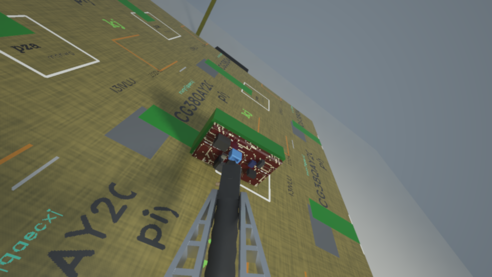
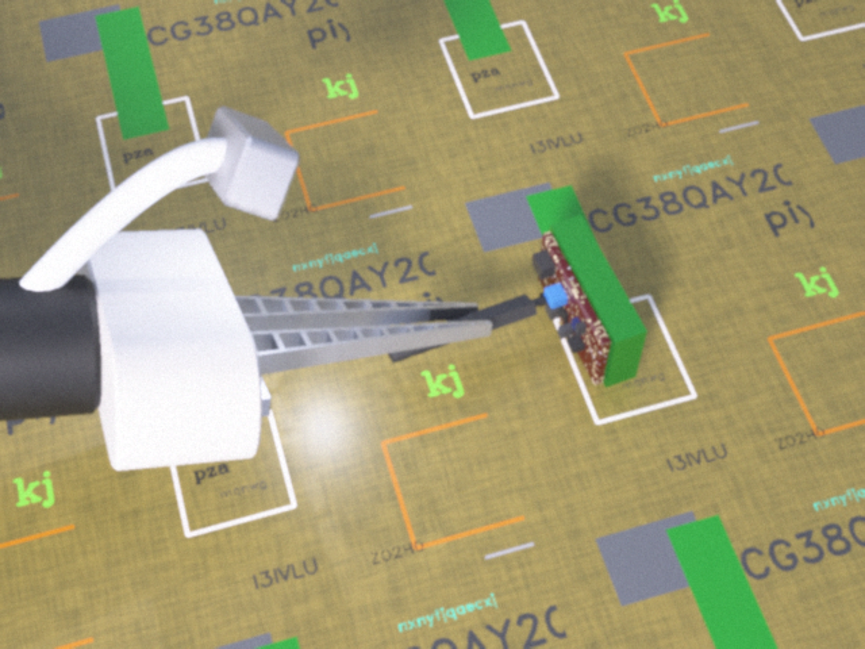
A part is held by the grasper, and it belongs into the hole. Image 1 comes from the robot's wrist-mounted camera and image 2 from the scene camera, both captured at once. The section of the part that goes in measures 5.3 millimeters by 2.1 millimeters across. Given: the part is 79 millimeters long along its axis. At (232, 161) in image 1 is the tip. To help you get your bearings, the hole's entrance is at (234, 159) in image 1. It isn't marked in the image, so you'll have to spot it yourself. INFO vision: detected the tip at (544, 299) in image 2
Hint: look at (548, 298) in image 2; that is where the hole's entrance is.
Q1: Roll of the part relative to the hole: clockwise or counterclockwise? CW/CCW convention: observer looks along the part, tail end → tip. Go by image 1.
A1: counterclockwise

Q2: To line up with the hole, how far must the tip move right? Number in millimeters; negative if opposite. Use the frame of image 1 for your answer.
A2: 1.3

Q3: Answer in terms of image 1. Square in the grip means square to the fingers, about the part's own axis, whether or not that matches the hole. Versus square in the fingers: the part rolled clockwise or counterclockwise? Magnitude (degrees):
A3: Hard to tell from this view: somewhere between 3 degrees counterclockwise and 38 degrees counterclockwise. A closer look or another angle would help.
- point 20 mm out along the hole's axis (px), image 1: (232, 179)
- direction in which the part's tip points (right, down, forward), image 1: [0.03, -0.61, 0.79]
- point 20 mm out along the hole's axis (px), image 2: (509, 312)
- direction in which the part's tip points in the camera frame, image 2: [0.93, -0.32, 0.18]
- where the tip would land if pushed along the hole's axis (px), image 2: (547, 298)
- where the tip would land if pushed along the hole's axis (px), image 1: (232, 160)
